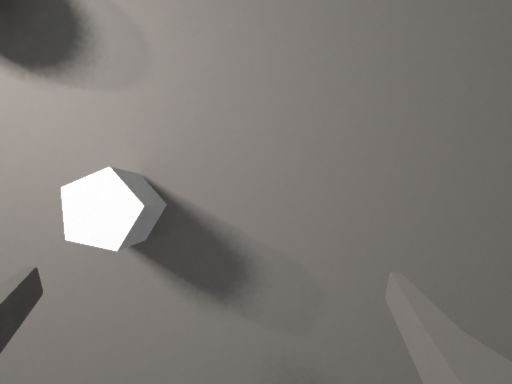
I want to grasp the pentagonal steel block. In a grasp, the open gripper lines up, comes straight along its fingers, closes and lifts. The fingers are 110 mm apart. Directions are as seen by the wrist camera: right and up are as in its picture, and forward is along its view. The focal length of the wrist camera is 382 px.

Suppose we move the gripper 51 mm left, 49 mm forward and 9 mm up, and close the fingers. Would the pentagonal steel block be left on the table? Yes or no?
No
